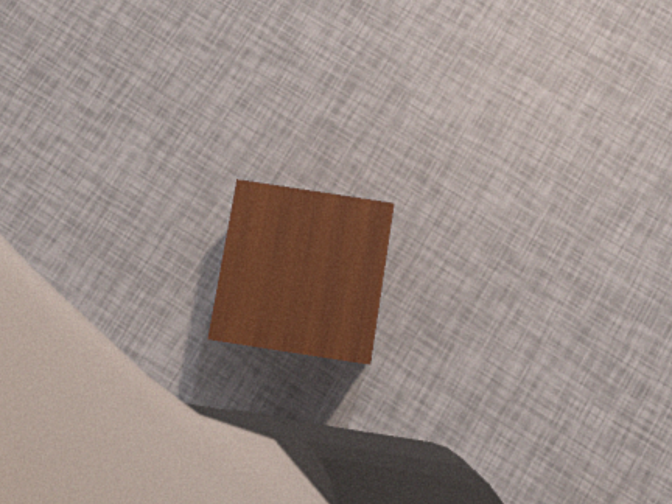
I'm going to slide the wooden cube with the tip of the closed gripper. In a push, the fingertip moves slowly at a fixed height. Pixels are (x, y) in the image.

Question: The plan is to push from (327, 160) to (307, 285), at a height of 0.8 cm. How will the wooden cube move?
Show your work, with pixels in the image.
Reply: In the image, it goes mostly down.
The center of mass is at (306, 276). Projected to the push's height, it's at (308, 280).
The push's line passes through the center of mass.
Pushing down, through the center of mass, slides it with almost no turn.
Answer: It slides along with almost no turn.
